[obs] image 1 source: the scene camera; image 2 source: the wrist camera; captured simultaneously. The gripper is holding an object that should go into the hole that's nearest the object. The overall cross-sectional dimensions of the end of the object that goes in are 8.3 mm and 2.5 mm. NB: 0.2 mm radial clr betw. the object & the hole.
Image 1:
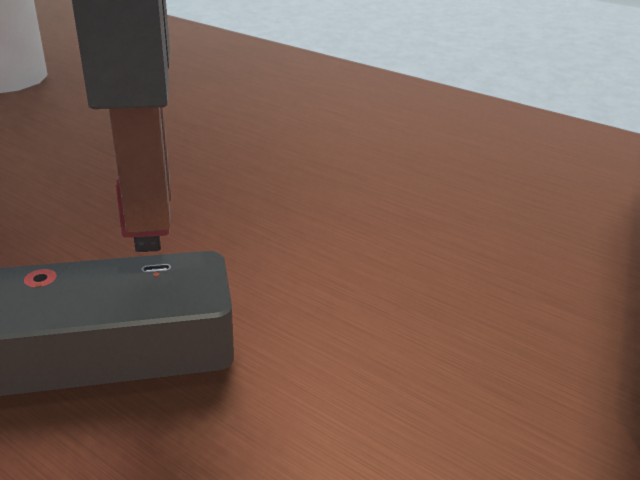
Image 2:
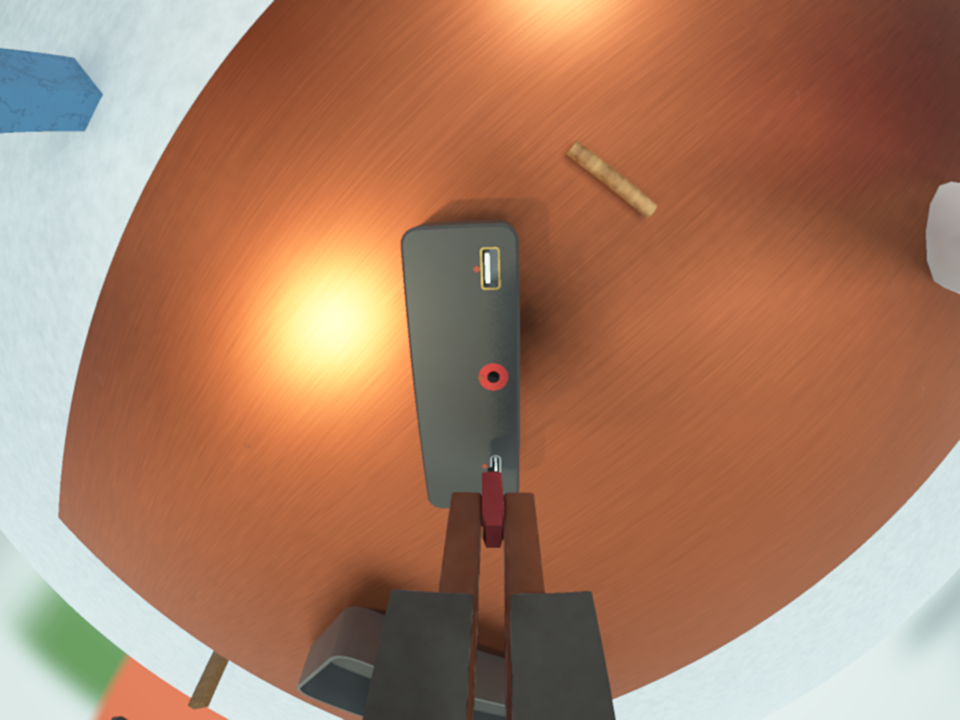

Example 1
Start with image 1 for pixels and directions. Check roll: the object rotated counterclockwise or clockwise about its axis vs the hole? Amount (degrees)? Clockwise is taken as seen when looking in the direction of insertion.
2° clockwise
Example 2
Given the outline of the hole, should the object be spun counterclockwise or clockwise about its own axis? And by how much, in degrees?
2° counterclockwise
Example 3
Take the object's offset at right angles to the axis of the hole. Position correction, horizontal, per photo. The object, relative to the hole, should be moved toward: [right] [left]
Right
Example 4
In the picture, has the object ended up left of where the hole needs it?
Yes
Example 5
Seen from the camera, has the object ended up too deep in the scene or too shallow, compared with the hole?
Too shallow
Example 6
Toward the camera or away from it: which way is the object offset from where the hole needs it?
Toward
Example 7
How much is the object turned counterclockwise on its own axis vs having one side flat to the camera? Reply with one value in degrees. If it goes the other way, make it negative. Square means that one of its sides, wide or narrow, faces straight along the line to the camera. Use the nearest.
-5
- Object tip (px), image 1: (148, 250)
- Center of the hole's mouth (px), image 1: (156, 268)
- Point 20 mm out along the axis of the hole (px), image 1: (150, 217)
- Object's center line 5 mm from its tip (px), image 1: (146, 237)
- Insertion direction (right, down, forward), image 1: [-0.04, 0.84, 0.54]
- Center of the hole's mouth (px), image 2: (495, 465)
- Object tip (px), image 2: (491, 475)
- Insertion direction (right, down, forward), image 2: [0.02, -0.37, 0.93]
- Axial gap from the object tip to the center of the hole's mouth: 8.6 mm
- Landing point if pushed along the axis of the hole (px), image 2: (491, 461)
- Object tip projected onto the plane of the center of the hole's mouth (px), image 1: (150, 271)
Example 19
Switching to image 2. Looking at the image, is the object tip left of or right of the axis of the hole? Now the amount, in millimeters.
1.8 mm left
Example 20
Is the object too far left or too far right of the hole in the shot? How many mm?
Left, 1.8 mm
